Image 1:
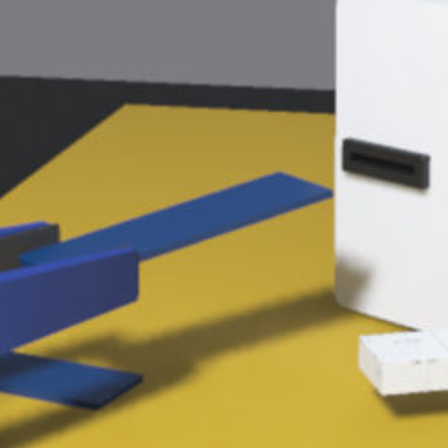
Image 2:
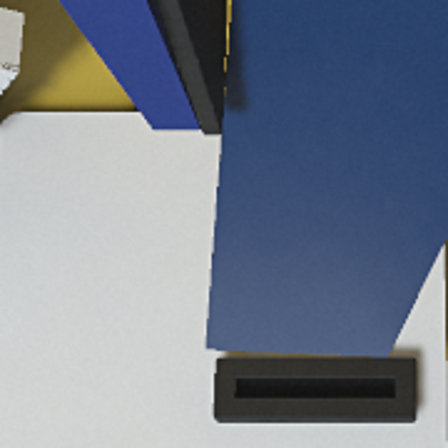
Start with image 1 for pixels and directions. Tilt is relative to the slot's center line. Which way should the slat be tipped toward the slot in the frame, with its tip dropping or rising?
dropping
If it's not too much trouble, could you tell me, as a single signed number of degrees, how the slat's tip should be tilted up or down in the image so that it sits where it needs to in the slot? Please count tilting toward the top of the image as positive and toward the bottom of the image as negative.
-3°
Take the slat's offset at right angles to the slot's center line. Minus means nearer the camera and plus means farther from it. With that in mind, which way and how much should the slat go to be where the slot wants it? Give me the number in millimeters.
+0.9 mm
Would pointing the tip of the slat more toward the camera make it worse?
Yes
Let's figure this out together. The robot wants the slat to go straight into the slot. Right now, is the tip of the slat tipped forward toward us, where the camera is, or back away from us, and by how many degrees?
Forward toward us, 10 degrees.
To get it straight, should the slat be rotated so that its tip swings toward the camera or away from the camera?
Away from the camera
